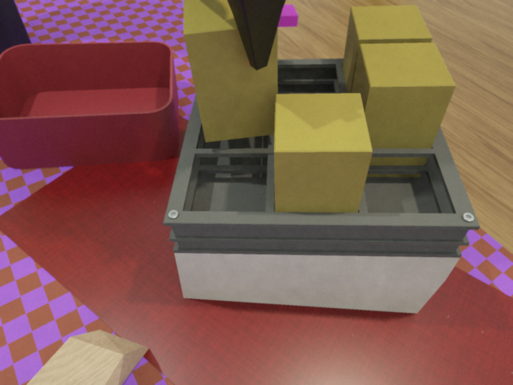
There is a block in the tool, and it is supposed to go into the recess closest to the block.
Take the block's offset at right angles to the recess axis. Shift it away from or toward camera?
Away

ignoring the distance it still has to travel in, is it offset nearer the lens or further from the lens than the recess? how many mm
nearer the lens, 1.8 mm

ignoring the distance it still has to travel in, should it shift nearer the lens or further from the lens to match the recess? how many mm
further from the lens, 1.8 mm

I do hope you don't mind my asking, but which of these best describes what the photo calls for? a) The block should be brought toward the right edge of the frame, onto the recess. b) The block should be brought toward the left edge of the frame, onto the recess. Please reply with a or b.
b

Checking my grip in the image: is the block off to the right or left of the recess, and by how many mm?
Right, 3.7 mm

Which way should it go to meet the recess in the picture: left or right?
Left

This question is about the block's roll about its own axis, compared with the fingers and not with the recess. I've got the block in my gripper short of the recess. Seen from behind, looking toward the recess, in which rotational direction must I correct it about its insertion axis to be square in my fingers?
Counter-clockwise

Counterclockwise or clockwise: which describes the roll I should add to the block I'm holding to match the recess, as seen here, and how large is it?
Clockwise, 9°.

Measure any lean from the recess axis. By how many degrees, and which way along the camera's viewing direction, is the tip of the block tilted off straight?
3° away from the camera
